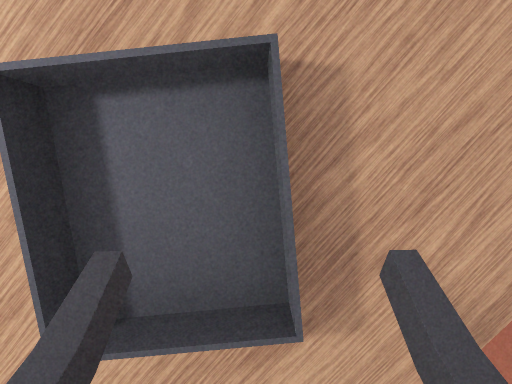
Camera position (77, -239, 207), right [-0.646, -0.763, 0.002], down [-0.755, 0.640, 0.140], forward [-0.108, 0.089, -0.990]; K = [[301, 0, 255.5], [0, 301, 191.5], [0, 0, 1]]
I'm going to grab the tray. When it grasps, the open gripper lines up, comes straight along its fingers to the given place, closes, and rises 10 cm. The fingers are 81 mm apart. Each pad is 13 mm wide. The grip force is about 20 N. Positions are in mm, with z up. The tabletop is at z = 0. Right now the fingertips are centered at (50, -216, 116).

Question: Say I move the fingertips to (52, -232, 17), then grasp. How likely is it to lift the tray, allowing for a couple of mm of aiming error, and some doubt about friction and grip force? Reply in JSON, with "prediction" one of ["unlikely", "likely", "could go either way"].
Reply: {"prediction": "likely"}

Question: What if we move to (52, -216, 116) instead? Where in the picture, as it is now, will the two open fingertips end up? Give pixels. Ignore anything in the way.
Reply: (122, 258) and (379, 257)

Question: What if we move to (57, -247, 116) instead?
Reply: (185, 184) and (451, 183)

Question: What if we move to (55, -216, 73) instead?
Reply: (159, 220) and (337, 219)

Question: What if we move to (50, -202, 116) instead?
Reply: (95, 292) and (347, 291)
